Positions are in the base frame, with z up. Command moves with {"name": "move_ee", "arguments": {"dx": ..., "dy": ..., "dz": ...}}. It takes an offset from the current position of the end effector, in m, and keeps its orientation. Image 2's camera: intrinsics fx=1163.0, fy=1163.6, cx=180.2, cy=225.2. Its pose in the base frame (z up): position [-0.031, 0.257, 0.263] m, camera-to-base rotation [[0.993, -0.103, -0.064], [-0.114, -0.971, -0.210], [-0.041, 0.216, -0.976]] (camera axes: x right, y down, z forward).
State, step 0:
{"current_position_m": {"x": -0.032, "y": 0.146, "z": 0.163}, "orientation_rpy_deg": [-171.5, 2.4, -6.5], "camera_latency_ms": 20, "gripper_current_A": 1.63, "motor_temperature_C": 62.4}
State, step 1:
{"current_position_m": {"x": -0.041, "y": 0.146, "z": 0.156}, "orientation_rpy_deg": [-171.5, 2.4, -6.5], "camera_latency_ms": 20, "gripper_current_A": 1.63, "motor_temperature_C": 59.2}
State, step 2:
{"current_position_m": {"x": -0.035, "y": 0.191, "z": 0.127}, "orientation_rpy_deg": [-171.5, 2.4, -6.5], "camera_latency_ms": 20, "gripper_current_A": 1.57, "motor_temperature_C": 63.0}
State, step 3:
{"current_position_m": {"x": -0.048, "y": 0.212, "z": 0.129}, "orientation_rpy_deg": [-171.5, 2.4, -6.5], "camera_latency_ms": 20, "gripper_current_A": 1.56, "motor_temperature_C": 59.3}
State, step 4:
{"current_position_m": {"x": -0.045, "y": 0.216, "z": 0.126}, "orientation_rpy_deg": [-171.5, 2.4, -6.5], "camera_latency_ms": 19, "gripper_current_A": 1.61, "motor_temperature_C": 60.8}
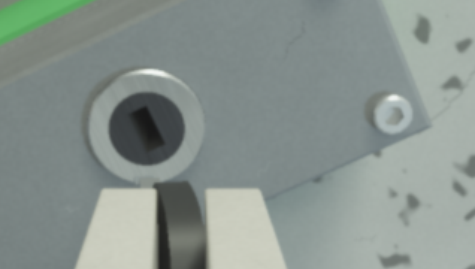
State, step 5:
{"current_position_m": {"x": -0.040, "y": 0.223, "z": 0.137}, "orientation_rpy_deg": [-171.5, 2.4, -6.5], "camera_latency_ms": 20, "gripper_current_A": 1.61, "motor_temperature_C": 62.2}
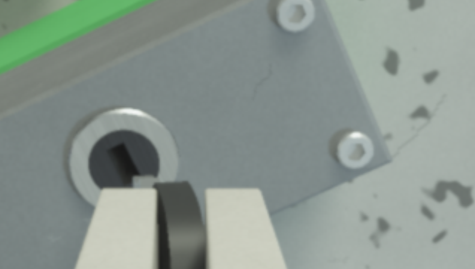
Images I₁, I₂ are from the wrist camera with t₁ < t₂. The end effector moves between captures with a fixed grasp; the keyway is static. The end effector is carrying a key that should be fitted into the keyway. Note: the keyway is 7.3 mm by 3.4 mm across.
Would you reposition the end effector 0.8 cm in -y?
{"name": "move_ee", "arguments": {"dx": 0.000, "dy": -0.008, "dz": 0.000}}
